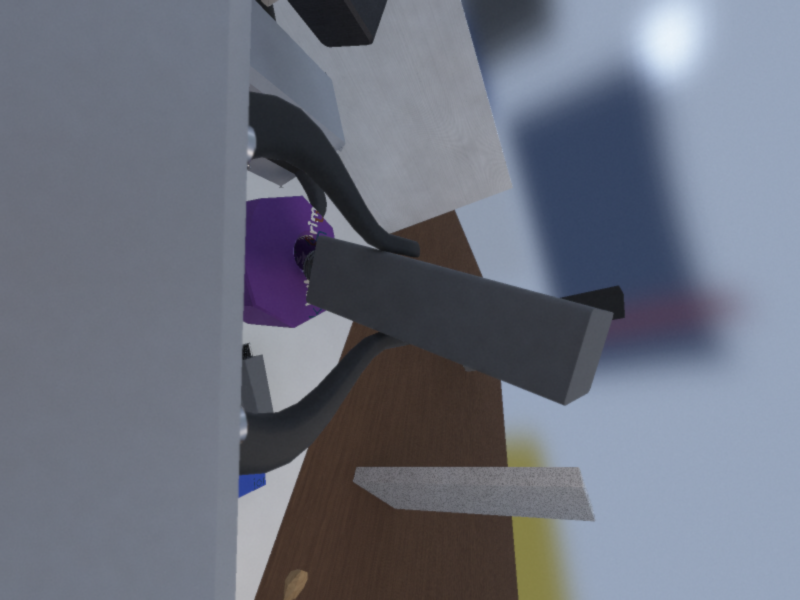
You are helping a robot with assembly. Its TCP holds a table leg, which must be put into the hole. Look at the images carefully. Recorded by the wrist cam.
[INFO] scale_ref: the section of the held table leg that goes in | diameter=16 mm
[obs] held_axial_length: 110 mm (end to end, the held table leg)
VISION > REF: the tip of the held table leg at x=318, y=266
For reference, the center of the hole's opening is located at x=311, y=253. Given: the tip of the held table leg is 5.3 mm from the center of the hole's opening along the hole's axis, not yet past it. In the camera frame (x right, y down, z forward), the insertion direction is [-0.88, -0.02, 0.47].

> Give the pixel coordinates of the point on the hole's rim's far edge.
x=323, y=253

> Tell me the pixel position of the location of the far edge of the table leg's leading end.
x=332, y=266

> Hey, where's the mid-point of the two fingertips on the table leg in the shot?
x=414, y=292

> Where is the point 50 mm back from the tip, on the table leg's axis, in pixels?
x=394, y=291

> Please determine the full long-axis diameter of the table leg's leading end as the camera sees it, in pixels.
32 px

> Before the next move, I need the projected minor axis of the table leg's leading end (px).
29 px

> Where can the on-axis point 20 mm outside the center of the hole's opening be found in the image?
x=346, y=251

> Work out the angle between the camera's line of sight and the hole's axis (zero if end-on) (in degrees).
46 degrees

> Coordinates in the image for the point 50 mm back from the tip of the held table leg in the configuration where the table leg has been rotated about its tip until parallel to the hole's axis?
x=420, y=262

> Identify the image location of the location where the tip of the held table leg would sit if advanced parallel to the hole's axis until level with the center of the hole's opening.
x=309, y=266

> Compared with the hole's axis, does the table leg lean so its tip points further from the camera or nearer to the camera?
Further

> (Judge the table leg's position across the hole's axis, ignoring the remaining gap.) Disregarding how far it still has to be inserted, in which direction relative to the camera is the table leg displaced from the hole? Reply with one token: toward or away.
toward

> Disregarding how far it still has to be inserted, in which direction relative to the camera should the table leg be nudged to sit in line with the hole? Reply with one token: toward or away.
away

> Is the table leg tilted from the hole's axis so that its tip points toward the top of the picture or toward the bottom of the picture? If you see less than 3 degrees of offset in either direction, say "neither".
Up

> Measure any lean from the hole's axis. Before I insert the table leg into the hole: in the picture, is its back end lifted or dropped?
Dropped
